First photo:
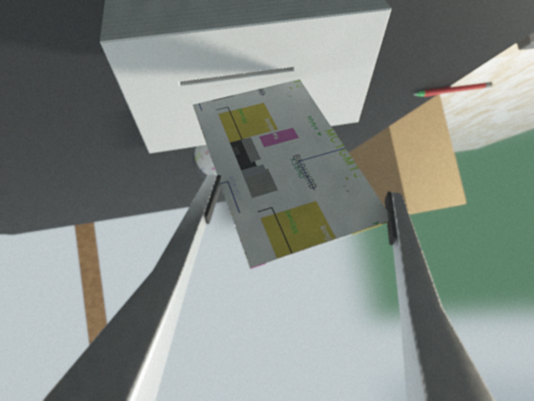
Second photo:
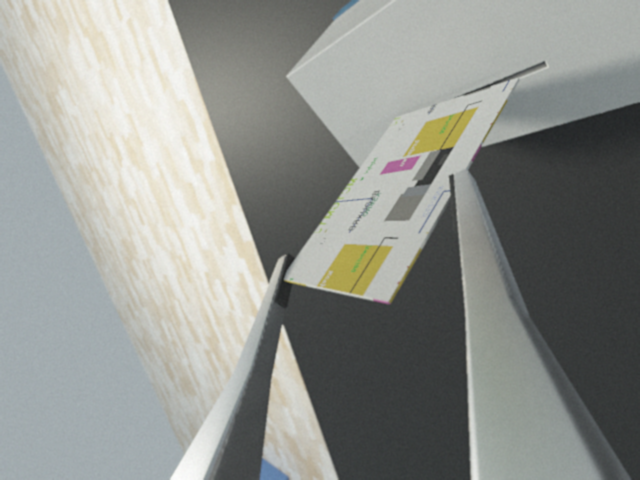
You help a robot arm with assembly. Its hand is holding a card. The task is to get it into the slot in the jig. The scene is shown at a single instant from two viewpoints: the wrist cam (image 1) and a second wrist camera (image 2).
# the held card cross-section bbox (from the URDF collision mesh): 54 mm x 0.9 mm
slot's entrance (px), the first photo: (237, 76)
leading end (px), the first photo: (247, 91)
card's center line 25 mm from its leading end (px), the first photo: (265, 126)
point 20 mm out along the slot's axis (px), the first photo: (244, 104)
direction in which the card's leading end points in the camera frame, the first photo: [-0.34, -0.78, 0.53]
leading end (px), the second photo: (448, 100)
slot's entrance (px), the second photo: (468, 95)
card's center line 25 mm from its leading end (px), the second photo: (418, 147)
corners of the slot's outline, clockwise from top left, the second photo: (408, 117), (544, 62), (546, 67), (411, 121)
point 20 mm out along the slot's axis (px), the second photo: (452, 129)
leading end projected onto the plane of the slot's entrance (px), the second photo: (454, 90)
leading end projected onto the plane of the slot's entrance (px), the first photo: (245, 82)
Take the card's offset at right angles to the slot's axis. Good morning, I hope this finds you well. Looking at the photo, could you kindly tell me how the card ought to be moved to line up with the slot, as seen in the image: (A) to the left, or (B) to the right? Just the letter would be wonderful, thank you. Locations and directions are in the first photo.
A
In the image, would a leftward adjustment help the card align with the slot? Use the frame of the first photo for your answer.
Yes
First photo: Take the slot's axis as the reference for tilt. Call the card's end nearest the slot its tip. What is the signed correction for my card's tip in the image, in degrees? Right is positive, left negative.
8°
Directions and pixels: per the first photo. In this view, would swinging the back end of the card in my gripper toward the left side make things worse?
No
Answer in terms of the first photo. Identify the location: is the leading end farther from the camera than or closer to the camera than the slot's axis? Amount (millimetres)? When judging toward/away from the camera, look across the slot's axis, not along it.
4.7 mm farther
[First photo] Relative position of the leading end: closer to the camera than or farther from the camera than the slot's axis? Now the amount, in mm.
4.7 mm farther
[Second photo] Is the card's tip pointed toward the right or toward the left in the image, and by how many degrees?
Toward the right, 5°
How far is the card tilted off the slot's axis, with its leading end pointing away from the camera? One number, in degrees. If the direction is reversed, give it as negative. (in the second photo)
-7
